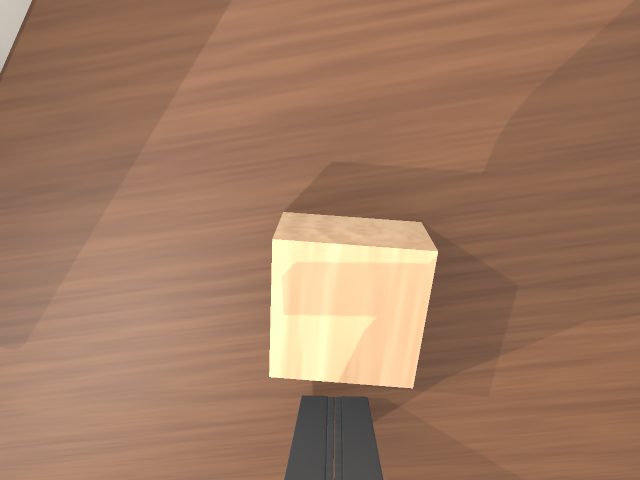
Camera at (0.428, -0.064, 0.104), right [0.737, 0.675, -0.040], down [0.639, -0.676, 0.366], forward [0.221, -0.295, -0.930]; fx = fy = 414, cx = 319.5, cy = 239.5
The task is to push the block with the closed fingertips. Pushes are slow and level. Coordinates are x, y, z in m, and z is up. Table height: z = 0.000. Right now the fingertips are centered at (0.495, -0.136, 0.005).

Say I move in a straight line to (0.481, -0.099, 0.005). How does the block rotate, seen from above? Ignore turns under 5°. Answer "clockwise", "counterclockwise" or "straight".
counterclockwise

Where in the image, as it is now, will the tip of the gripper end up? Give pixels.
(391, 318)

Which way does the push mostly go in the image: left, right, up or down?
up

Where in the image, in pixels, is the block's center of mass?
(346, 298)

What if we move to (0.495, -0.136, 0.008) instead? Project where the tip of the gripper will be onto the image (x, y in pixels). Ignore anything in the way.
(334, 426)

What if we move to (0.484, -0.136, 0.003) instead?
(310, 396)
